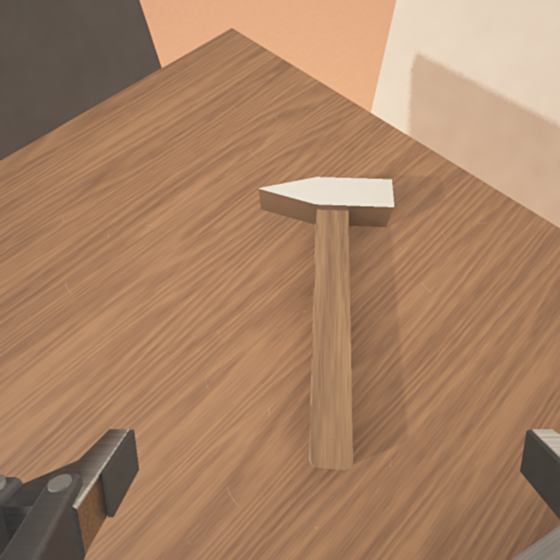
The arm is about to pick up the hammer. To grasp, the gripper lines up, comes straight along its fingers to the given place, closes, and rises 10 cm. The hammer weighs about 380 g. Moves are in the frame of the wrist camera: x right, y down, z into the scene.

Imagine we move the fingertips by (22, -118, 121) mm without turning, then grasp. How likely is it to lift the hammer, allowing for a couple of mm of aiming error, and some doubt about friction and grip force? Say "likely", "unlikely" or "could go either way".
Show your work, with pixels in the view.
Open fingertips: (249, 167) and (426, 164)
Their height above the table: 57 mm
Way in: clear.
Between the pads: nothing. They close 38 mm short of it.
Answer: unlikely
